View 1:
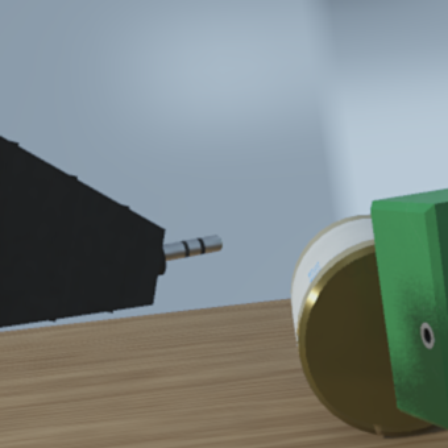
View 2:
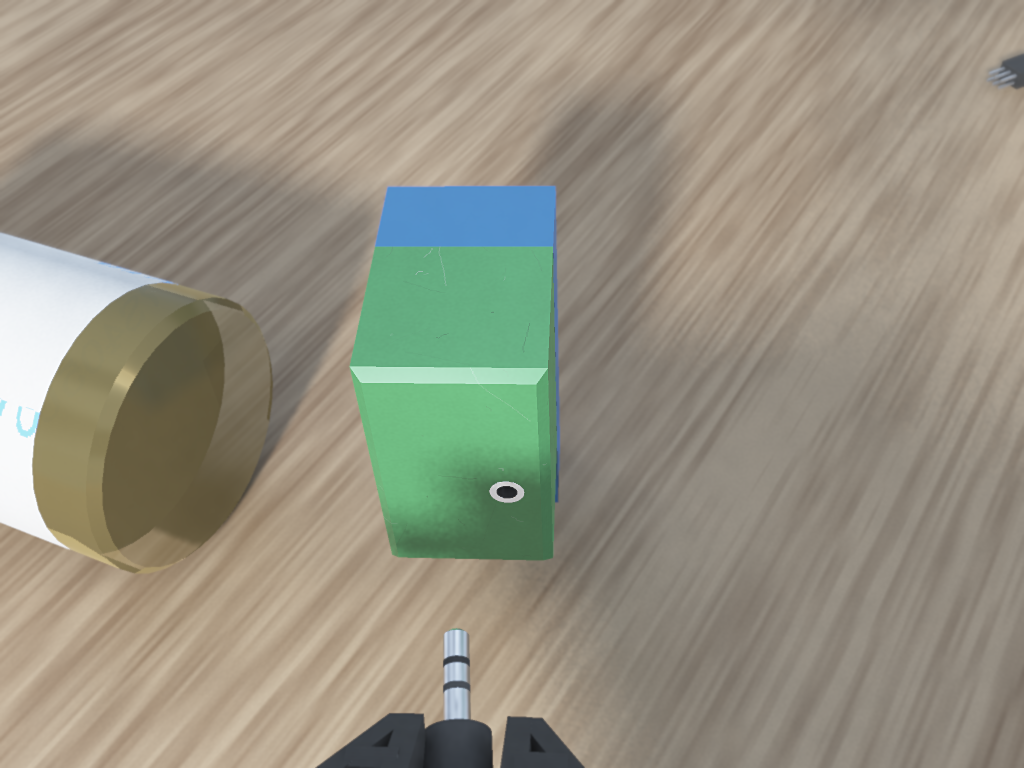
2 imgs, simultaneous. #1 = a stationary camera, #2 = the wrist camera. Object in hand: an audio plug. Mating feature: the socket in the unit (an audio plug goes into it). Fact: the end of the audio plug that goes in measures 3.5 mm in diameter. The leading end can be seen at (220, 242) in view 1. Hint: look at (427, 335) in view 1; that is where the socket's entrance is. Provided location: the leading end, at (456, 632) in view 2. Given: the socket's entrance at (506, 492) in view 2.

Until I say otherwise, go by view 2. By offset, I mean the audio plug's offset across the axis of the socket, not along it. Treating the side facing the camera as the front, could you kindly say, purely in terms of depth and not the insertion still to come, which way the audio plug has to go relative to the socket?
Toward the back
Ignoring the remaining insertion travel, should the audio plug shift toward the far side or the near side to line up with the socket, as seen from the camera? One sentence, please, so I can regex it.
It should shift toward the far side.
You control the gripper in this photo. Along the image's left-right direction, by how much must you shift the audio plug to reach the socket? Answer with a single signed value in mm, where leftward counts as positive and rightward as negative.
-6.0 mm
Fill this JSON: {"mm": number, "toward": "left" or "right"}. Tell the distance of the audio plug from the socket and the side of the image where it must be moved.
{"mm": 6.0, "toward": "right"}
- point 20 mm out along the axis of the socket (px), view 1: (351, 353)
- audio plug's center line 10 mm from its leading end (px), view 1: (175, 250)
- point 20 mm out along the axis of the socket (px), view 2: (500, 588)
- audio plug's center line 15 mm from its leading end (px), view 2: (457, 741)
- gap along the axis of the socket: 44.9 mm
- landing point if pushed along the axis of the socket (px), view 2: (480, 383)
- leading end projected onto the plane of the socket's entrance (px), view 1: (406, 210)
